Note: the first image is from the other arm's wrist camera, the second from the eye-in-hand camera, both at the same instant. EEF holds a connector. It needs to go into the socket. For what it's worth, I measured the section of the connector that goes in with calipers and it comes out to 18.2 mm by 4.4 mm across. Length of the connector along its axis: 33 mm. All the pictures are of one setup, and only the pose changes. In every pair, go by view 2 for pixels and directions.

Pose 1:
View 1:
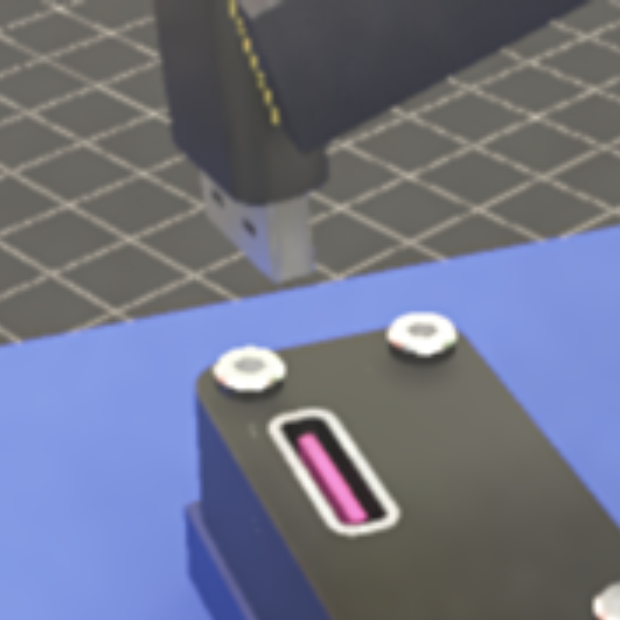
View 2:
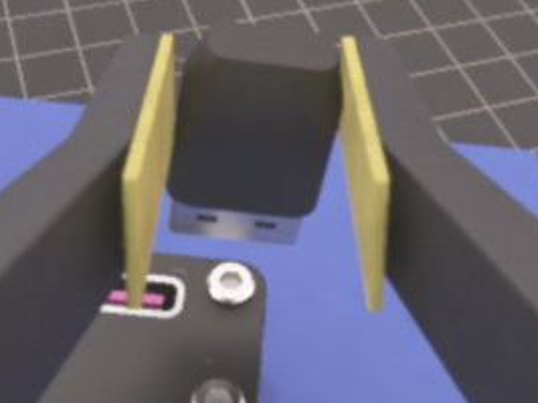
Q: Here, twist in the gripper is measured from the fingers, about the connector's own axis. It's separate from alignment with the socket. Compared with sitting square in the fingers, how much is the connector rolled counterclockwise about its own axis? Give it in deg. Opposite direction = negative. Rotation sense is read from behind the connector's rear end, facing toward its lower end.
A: 0

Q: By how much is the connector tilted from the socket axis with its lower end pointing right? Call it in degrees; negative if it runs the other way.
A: -5

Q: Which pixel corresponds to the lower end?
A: (232, 228)

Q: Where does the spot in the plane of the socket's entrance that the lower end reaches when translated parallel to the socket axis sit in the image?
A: (226, 296)

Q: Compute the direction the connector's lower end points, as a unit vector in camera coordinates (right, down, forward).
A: [-0.17, 0.84, 0.51]

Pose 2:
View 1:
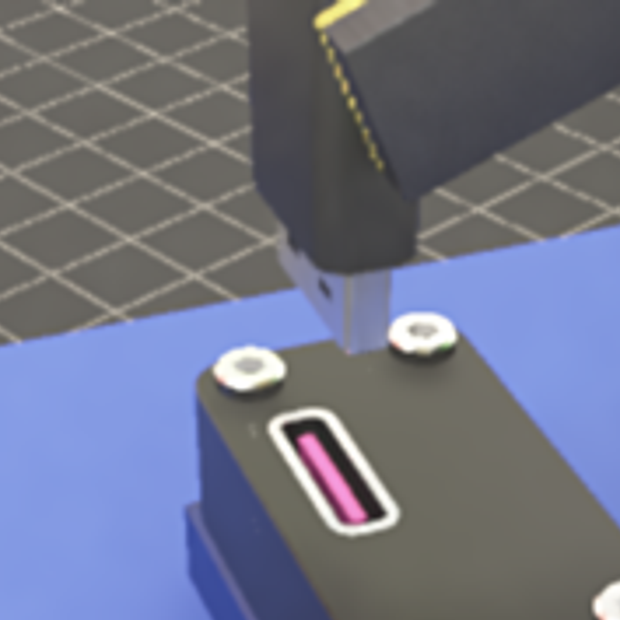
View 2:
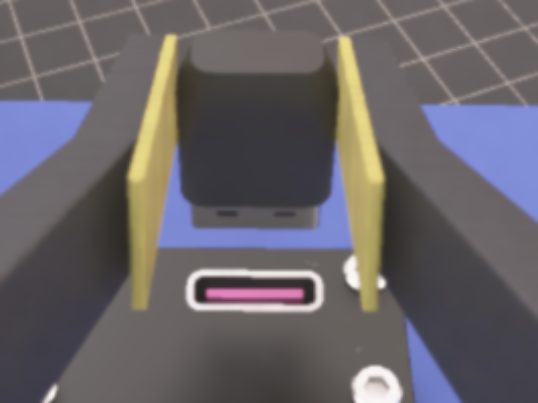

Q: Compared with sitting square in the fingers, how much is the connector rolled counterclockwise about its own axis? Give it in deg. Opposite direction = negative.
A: 0

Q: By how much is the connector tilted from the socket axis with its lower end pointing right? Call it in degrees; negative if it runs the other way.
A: 0

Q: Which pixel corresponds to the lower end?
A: (255, 217)

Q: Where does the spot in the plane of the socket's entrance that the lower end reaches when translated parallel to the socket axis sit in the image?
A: (255, 290)

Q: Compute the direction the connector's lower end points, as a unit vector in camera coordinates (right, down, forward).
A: [-0.02, 0.79, 0.61]

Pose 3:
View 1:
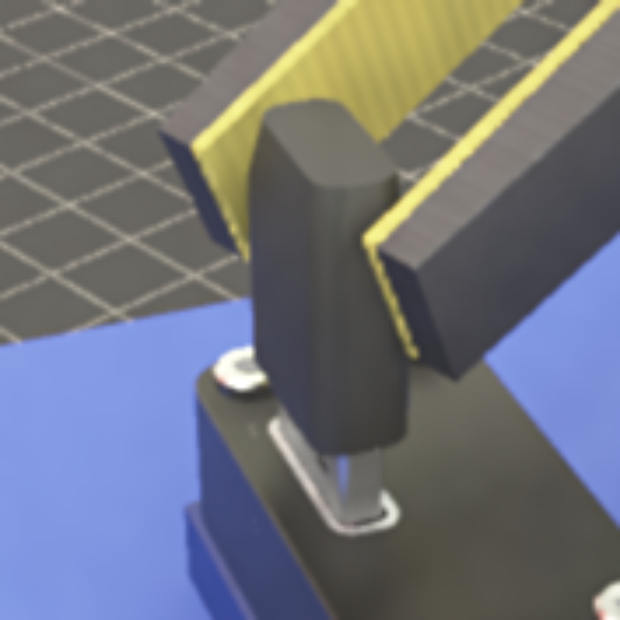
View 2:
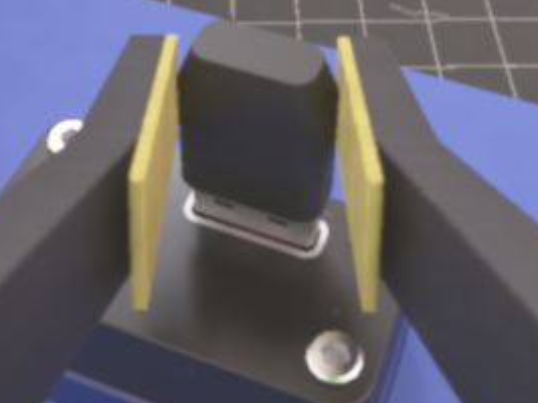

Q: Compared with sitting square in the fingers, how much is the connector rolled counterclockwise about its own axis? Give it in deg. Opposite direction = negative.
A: -21

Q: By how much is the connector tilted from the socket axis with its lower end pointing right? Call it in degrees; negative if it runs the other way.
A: 0

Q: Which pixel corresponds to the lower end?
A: (256, 217)

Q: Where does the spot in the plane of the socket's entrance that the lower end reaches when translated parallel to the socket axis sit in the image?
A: (256, 218)

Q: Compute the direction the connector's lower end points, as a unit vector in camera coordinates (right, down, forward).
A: [-0.02, 0.79, 0.61]

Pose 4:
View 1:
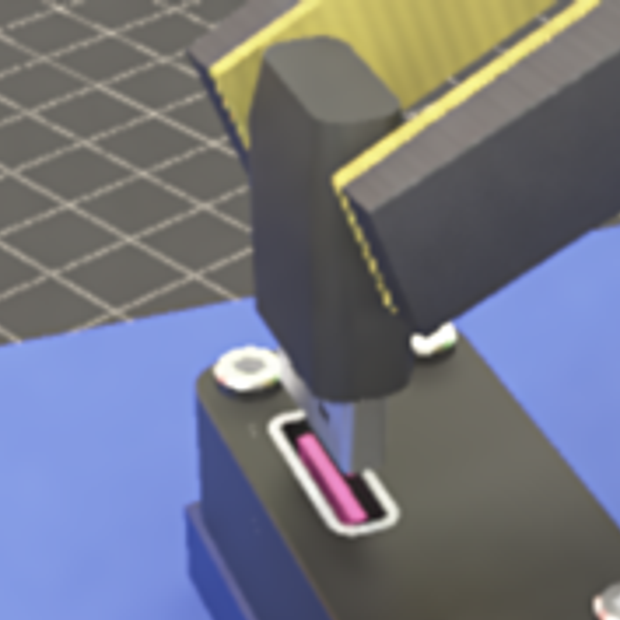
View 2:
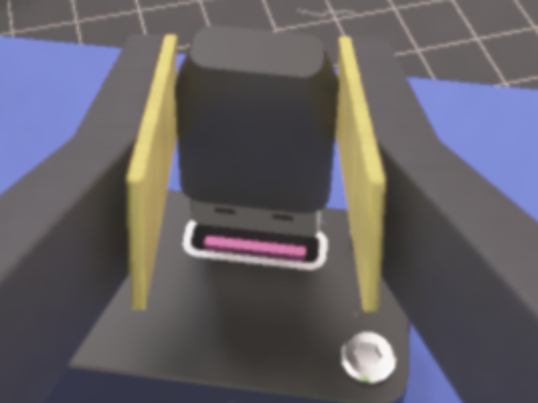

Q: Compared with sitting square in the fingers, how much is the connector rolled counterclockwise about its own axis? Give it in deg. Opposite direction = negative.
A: -7

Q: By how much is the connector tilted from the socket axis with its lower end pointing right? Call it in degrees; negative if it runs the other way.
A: 0

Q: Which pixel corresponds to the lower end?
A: (255, 218)

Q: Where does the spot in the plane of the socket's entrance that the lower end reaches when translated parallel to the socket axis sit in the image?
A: (255, 242)

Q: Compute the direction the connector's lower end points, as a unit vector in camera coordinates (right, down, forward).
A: [-0.01, 0.80, 0.60]

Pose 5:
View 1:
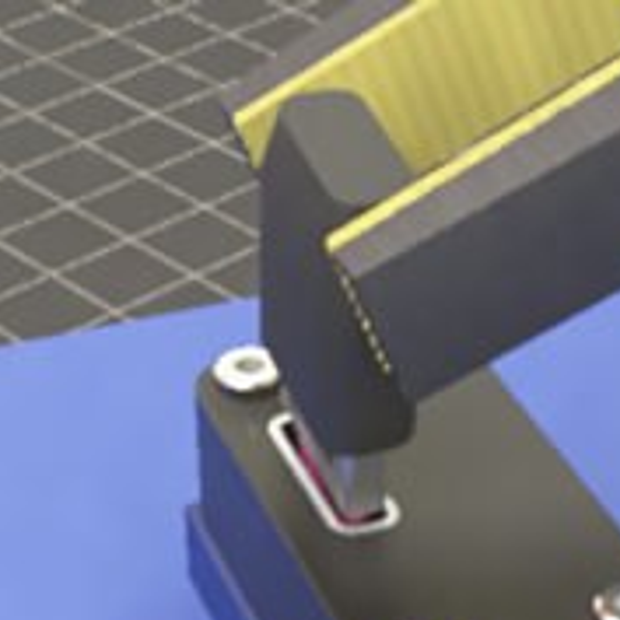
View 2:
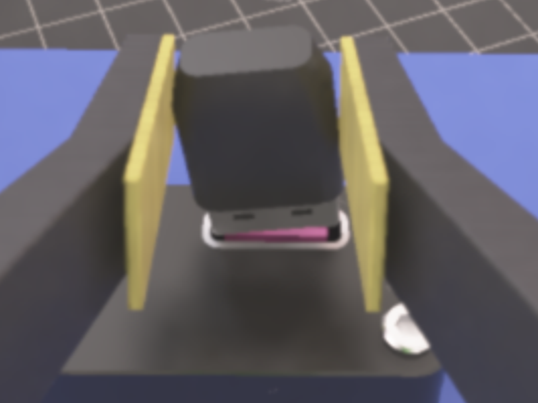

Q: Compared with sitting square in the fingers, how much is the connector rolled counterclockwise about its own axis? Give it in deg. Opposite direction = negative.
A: 0

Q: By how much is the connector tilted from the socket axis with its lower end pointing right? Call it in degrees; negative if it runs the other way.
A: 8

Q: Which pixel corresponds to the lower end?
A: (275, 218)

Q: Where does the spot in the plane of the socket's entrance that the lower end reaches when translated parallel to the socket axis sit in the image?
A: (275, 227)

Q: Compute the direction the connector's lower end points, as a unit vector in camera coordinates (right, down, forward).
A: [0.12, 0.80, 0.59]
